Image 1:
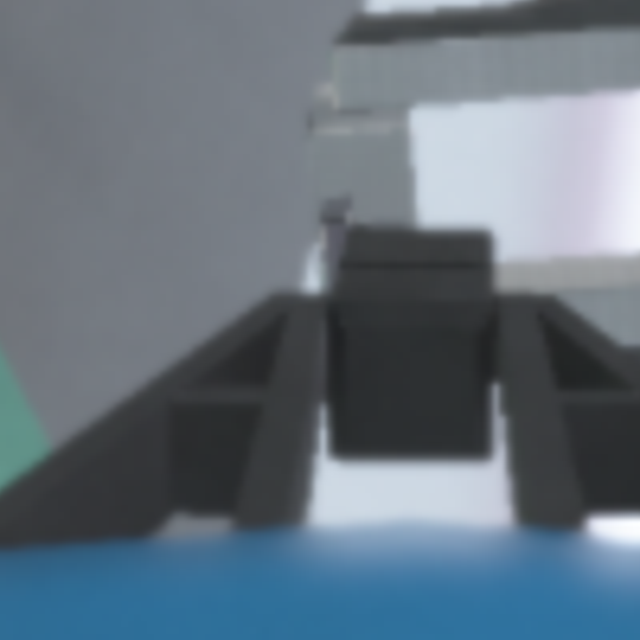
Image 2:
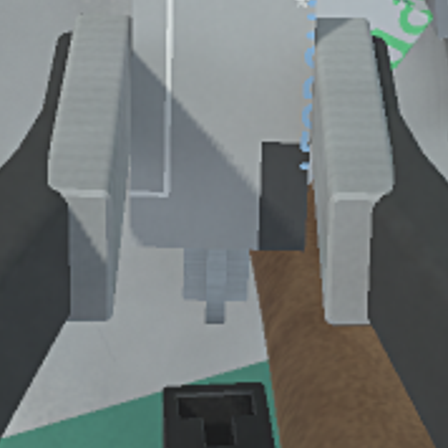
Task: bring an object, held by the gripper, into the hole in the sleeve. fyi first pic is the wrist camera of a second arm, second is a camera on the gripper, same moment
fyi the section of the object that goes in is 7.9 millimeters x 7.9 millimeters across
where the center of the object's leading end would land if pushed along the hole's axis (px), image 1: (357, 298)
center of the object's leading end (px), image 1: (365, 261)
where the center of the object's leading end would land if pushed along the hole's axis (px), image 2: (214, 389)
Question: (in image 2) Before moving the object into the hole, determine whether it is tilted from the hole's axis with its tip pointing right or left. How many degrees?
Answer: 1° left
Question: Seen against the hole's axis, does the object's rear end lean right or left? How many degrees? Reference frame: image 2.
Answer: 1° right
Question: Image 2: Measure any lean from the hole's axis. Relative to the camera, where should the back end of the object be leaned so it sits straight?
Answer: Toward the camera
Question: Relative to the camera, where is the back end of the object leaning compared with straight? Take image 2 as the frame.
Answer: Away from the camera
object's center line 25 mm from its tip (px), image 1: (368, 203)
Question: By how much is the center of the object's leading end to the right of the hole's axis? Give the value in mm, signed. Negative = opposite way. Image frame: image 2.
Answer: -0.4
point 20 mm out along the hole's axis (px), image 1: (425, 240)
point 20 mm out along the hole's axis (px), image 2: (219, 275)
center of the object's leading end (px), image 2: (215, 306)
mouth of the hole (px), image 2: (217, 418)
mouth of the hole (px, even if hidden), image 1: (419, 298)
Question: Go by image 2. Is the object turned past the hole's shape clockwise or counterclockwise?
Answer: clockwise
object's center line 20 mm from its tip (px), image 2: (219, 156)
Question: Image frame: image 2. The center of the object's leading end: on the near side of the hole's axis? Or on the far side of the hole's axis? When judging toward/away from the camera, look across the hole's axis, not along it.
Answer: far side
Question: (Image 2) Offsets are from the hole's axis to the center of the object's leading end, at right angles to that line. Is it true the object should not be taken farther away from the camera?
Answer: Yes
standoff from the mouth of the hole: 12.1 mm
